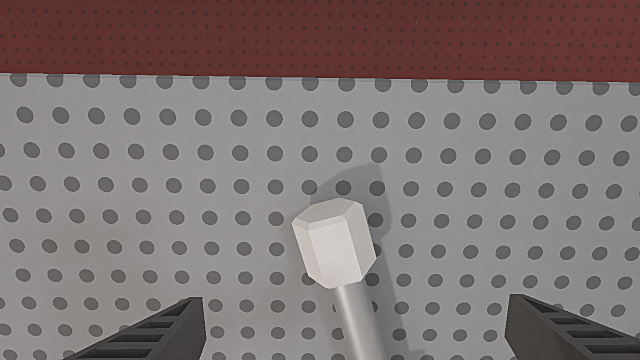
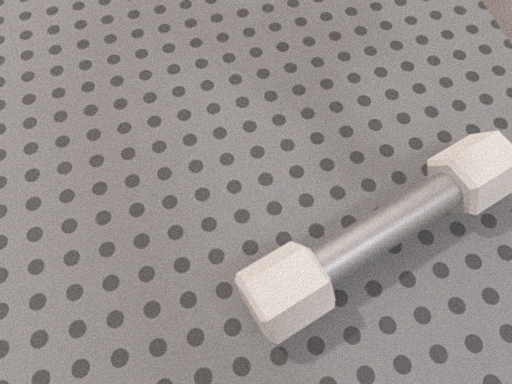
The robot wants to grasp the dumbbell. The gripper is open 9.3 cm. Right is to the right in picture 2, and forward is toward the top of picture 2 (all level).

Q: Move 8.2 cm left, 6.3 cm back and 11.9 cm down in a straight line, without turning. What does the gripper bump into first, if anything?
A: Nothing
